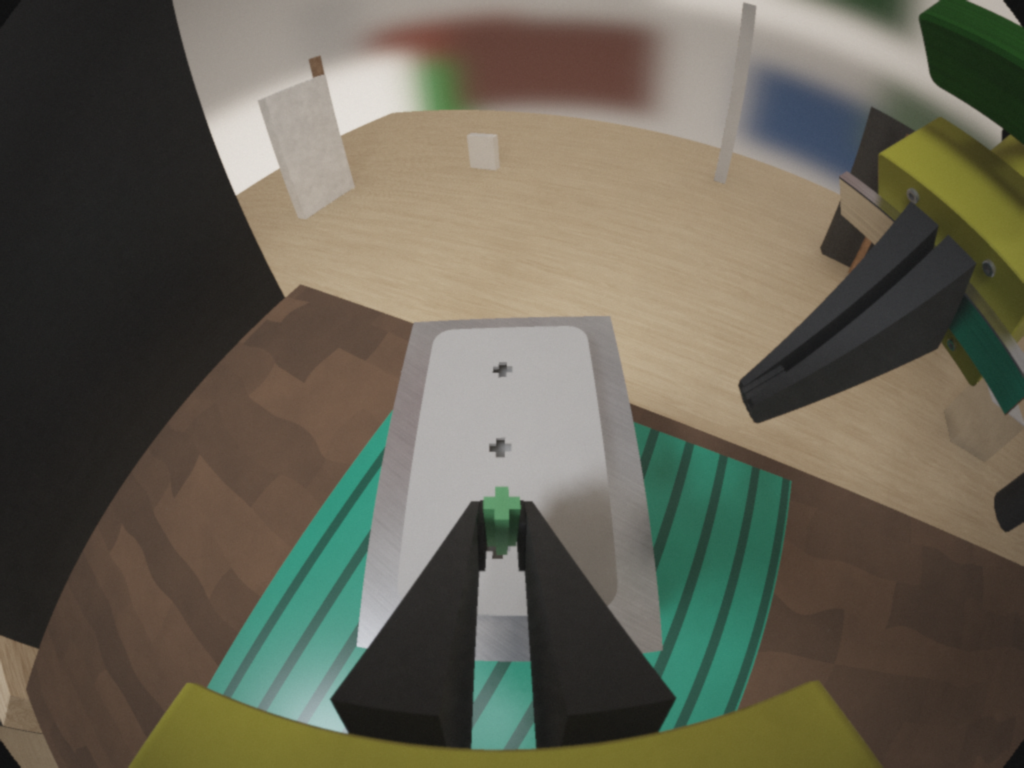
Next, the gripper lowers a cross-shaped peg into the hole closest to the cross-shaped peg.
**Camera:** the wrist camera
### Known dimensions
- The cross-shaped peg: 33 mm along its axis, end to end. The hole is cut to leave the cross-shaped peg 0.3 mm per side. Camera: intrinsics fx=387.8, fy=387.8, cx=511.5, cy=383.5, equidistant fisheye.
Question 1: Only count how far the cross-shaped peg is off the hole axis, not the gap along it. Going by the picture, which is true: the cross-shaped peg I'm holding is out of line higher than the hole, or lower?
lower
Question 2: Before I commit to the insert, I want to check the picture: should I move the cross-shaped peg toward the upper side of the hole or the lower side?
Move it toward the upper side in the picture.
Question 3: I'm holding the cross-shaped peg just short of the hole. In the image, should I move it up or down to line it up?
up
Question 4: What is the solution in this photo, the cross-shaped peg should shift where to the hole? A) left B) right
A
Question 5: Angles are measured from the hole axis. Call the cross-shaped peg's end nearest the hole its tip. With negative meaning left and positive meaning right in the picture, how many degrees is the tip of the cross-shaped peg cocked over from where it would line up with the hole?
-4.1°
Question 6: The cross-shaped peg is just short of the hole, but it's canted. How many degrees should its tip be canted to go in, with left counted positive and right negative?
-4.1°
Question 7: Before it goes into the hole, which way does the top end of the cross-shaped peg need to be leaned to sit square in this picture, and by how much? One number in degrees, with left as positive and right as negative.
4.1°
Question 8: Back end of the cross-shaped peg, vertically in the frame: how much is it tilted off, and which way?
3.4°, up
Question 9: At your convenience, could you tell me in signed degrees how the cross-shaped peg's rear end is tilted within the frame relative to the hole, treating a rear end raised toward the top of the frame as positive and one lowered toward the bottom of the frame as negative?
+3.4°
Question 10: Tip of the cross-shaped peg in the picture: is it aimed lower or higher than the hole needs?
lower
